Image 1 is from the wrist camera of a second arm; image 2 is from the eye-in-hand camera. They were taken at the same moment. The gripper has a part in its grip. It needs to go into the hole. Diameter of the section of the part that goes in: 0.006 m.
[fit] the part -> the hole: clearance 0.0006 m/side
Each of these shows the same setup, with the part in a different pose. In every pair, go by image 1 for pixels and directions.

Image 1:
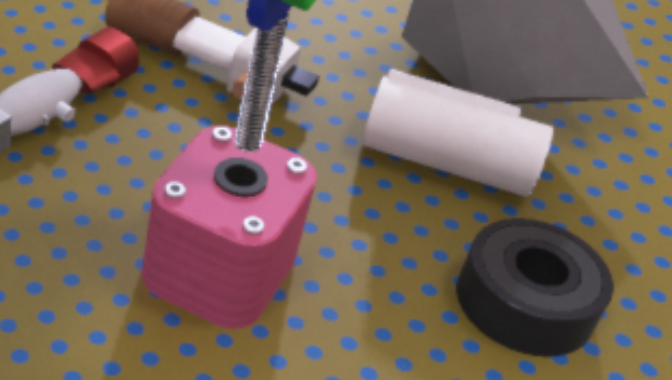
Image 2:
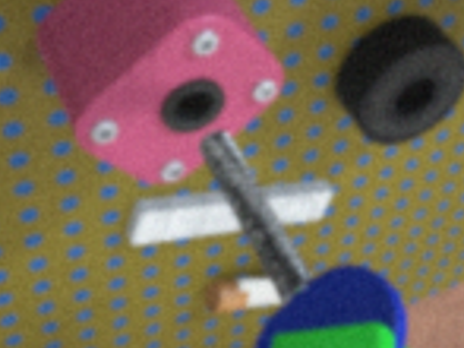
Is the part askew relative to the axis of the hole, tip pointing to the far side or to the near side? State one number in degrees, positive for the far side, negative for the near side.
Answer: 0
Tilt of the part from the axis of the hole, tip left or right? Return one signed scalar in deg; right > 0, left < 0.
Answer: 0
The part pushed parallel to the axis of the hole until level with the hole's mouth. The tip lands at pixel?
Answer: (241, 175)

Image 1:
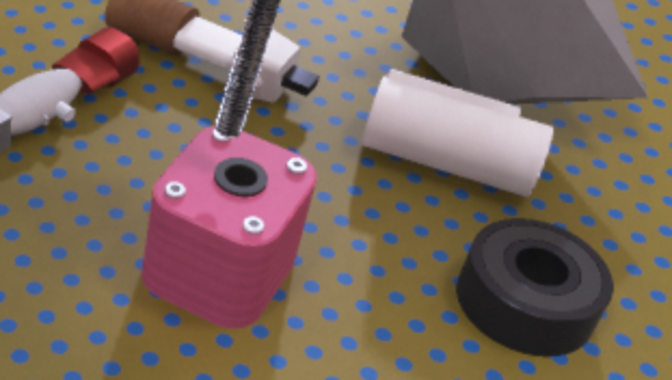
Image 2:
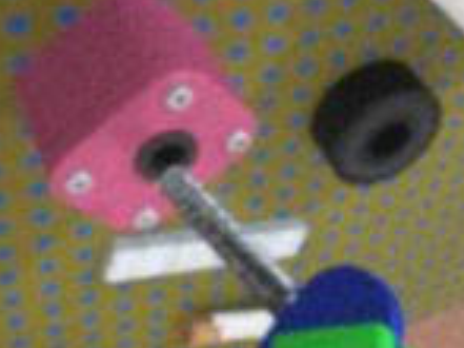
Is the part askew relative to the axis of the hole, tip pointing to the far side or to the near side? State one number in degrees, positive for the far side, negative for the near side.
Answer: -11
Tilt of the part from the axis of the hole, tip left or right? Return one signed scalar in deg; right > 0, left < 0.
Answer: -5
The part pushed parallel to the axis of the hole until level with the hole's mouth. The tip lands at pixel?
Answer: (221, 163)

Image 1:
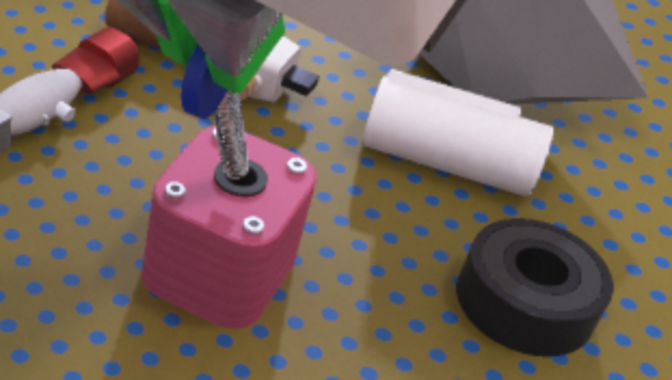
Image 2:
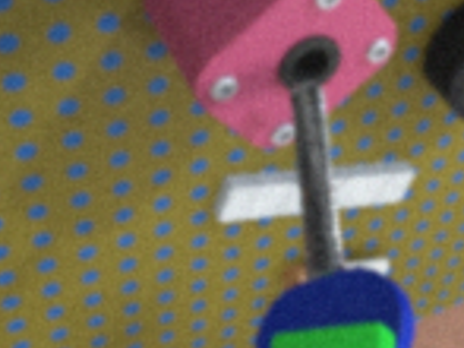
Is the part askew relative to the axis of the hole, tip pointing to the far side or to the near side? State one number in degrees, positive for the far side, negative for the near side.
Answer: 22
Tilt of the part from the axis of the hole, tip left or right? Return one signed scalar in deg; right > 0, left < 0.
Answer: 9
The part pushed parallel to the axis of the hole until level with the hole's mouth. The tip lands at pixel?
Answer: (232, 182)

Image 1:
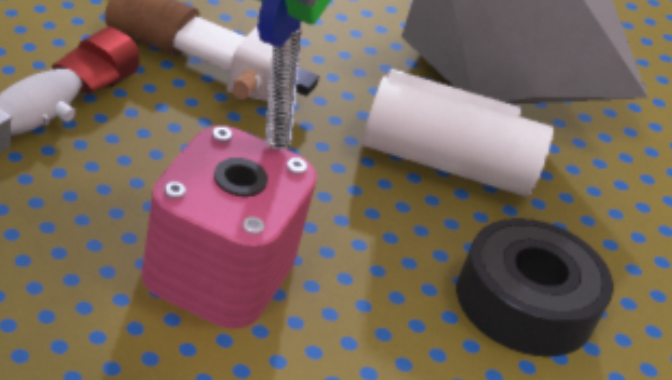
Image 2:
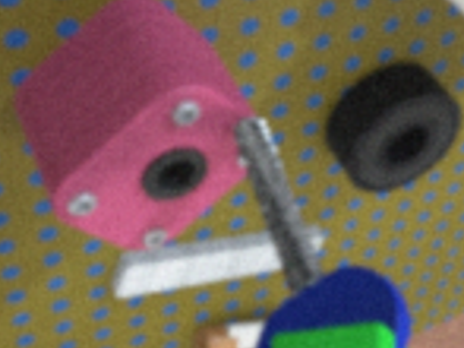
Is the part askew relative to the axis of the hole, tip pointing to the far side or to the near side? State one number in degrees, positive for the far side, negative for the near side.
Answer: 6
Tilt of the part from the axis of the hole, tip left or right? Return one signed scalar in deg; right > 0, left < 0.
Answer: 6
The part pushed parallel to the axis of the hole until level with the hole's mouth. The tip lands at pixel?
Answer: (277, 143)
